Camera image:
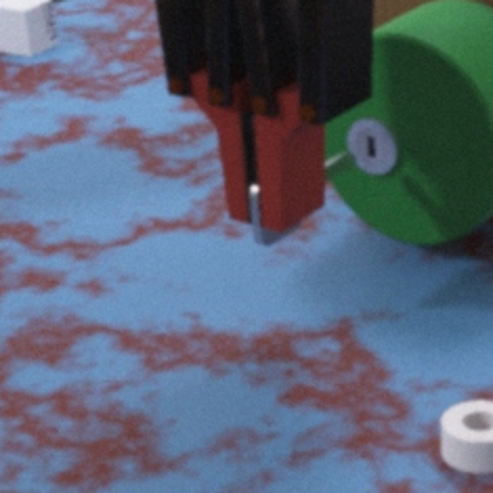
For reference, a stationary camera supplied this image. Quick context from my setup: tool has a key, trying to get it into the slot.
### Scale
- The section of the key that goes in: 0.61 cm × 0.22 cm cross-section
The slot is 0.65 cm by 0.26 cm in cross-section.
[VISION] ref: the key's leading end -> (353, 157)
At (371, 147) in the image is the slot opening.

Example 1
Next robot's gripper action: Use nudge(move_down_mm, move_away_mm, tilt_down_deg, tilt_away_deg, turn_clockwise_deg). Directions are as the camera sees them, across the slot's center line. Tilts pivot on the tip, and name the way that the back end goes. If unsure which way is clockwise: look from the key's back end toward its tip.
nudge(0.2, 0.1, 0, 0, 0)
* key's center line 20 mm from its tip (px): (314, 181)
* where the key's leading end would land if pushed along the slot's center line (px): (371, 146)
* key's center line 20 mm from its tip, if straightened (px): (314, 181)
